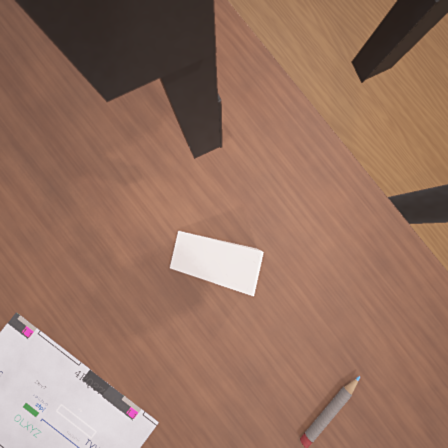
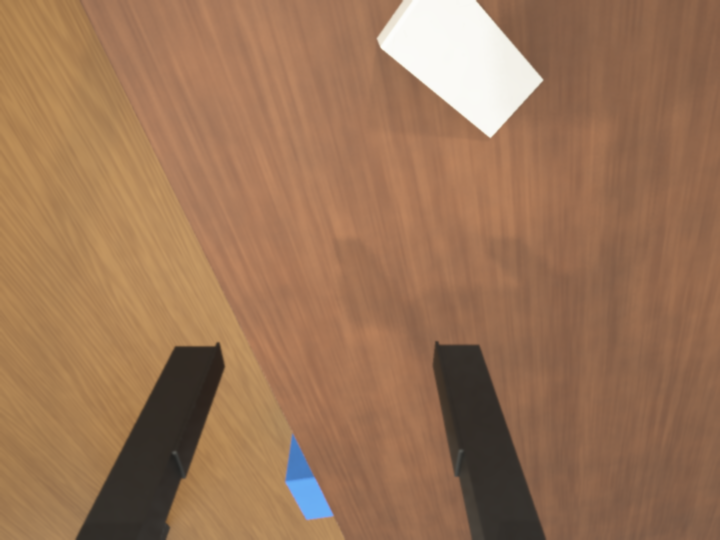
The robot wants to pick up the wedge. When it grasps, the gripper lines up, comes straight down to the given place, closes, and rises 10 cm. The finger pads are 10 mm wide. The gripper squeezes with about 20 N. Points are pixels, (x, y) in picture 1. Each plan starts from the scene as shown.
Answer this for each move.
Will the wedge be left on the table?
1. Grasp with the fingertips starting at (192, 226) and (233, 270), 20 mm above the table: Yes.
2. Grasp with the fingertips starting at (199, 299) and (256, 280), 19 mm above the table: Yes.
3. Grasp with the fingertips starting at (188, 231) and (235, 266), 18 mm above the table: Yes.
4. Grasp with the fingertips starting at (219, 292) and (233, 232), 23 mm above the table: No.
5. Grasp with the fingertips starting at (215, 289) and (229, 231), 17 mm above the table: No.
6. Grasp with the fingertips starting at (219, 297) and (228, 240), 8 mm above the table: No.
